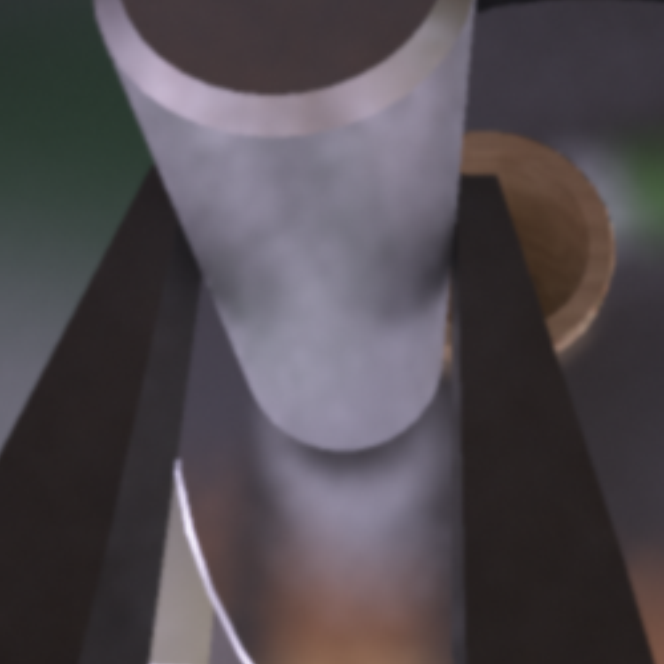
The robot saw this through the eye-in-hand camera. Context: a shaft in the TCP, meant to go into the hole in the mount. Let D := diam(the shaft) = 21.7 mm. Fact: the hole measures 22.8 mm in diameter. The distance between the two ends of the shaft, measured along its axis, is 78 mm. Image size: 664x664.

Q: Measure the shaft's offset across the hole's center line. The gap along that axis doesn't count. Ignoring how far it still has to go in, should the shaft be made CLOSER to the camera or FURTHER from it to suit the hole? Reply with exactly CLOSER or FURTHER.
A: FURTHER
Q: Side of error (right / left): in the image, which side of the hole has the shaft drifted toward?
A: Left
